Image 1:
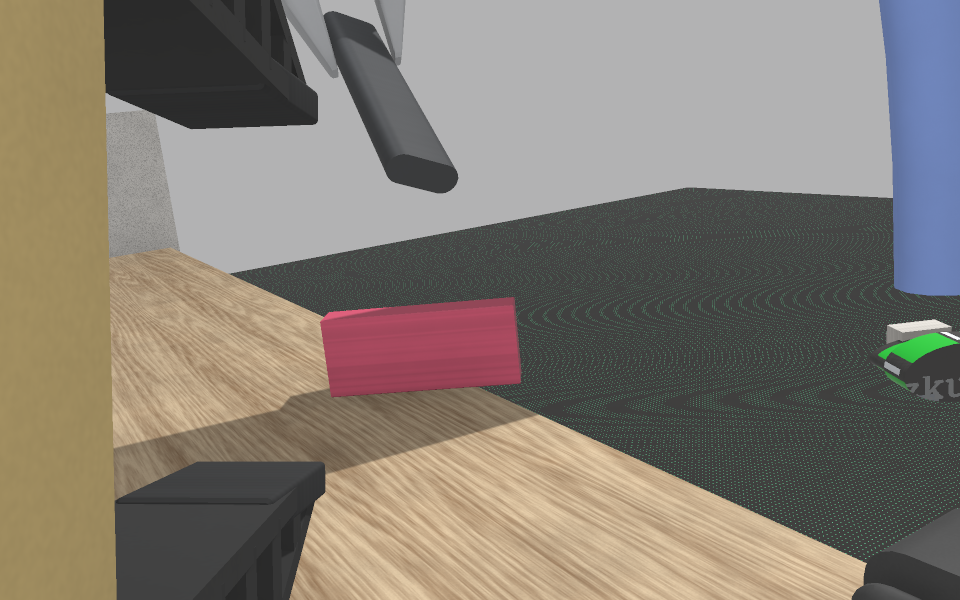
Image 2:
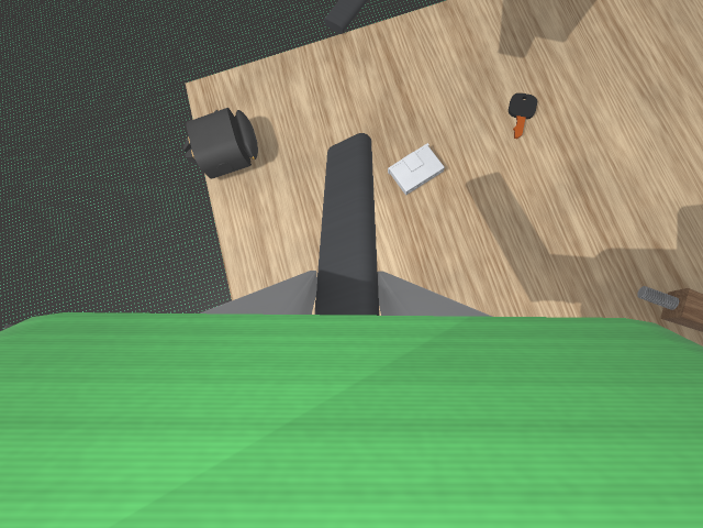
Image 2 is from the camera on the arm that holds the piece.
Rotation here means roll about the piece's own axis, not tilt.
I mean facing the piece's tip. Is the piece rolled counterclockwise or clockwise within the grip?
clockwise

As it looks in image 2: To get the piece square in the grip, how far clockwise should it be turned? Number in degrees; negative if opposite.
30

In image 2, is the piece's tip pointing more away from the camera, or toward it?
away

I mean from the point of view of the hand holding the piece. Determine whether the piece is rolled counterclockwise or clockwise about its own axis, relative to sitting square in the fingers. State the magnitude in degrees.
counterclockwise, 30°
